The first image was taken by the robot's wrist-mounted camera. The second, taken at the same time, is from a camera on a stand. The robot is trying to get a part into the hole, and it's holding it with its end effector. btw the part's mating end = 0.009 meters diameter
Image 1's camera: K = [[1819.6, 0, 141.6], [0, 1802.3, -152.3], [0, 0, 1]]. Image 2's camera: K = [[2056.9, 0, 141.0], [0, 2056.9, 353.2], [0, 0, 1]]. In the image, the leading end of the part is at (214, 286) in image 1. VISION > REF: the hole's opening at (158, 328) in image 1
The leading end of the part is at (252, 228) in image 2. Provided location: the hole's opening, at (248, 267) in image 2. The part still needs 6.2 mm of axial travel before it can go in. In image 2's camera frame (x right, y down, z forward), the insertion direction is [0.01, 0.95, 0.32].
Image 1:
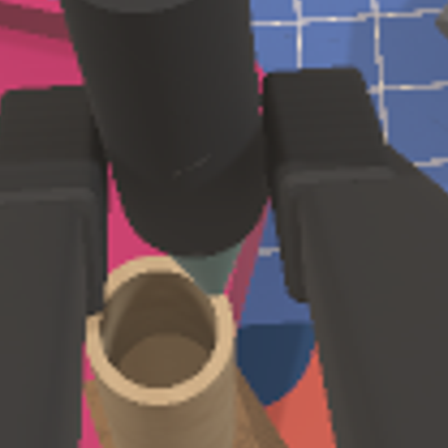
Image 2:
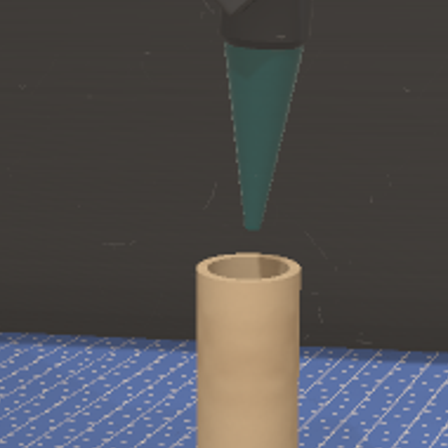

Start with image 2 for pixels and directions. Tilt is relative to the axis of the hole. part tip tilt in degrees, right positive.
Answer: -3.1
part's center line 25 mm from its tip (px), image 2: (265, 12)
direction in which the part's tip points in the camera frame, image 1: [0.10, 0.52, 0.85]
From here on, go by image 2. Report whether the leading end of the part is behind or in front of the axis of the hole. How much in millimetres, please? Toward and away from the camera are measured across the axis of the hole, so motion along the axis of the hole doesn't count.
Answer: in front, 5 mm
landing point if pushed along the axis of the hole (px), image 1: (215, 306)
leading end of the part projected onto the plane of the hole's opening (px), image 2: (252, 279)
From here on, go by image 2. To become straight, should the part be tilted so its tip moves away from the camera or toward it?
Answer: It should be tilted so its tip moves away from the camera.
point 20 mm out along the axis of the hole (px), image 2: (249, 102)
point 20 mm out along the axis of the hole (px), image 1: (148, 259)
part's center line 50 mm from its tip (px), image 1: (158, 10)
